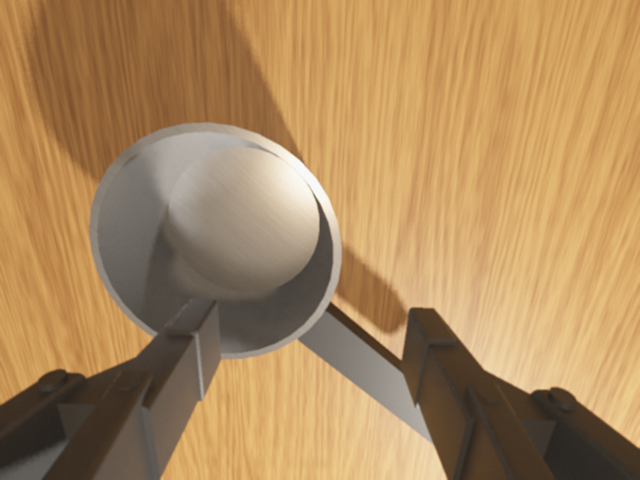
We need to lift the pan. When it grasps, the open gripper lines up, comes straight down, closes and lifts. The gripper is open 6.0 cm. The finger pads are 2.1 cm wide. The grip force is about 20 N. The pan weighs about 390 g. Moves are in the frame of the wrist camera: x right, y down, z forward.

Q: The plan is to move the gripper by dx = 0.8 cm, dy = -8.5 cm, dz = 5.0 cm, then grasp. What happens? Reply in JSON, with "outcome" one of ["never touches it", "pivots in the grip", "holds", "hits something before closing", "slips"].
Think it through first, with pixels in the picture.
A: Open fingertips: (269, 125) and (392, 131)
Their height above the table: 2.4 cm
Way in: a finger hits the pan at (256, 135).
Answer: {"outcome": "hits something before closing"}
